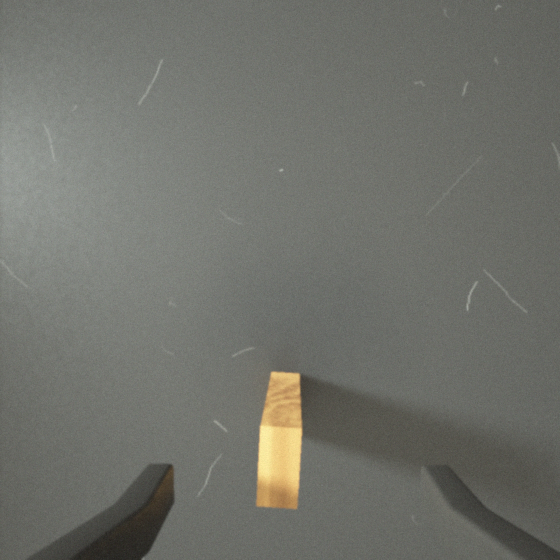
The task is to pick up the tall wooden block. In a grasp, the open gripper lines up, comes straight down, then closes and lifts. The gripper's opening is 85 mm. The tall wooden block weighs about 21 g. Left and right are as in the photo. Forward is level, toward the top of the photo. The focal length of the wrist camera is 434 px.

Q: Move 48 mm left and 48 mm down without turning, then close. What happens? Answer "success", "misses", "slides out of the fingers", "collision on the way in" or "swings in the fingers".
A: collision on the way in

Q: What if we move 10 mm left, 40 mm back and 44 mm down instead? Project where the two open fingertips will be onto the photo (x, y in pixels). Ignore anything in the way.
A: (180, 518) and (368, 520)

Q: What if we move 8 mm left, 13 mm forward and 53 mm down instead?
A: (188, 399) and (370, 399)

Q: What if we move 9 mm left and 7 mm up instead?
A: (140, 495) and (398, 497)

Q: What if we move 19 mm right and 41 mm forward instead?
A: (228, 369) and (480, 368)

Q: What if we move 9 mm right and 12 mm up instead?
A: (193, 504) and (462, 506)

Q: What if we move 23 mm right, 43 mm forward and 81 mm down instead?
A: (259, 326) and (421, 325)

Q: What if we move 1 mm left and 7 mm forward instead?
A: (172, 465) and (419, 466)
